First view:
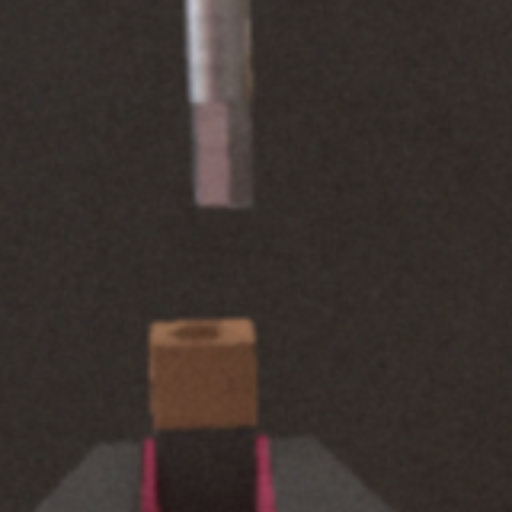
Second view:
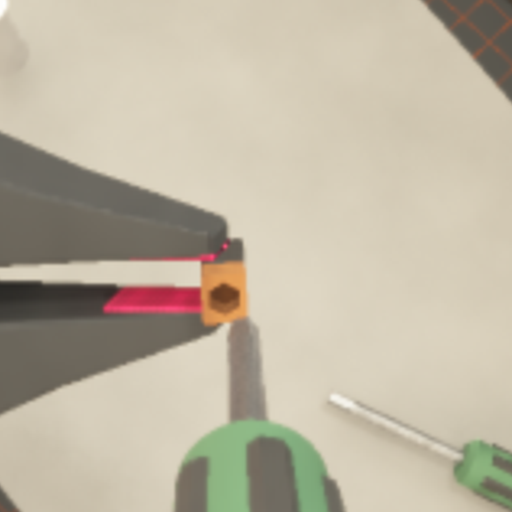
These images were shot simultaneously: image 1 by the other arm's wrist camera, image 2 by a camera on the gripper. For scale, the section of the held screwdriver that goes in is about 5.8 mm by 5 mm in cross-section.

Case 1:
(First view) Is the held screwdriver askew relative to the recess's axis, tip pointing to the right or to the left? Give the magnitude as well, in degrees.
0 deg
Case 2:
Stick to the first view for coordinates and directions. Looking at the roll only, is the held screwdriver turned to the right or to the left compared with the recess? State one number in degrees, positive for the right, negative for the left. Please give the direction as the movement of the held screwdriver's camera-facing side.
-21
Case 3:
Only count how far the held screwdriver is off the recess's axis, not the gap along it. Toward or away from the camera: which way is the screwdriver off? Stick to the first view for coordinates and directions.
Away from the camera
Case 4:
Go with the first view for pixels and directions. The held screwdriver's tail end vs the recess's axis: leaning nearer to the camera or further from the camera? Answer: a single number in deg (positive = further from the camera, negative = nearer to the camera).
0
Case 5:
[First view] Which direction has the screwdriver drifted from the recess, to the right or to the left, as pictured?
It has drifted to the right.
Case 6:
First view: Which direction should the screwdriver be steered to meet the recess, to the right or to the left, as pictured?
It should be steered to the left.
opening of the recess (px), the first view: x=201, y=332
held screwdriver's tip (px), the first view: x=223, y=205
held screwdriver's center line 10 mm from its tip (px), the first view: x=220, y=100
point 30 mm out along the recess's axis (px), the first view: x=190, y=11
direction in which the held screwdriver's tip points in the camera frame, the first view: [0.03, 0.98, 0.21]
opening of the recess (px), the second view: x=224, y=299
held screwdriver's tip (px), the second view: x=243, y=330
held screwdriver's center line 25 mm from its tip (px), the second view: x=246, y=381
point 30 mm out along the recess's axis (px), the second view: x=225, y=353
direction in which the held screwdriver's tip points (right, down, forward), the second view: [-0.02, -0.41, 0.91]
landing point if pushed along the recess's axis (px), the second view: x=241, y=310
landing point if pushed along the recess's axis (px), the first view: x=227, y=323
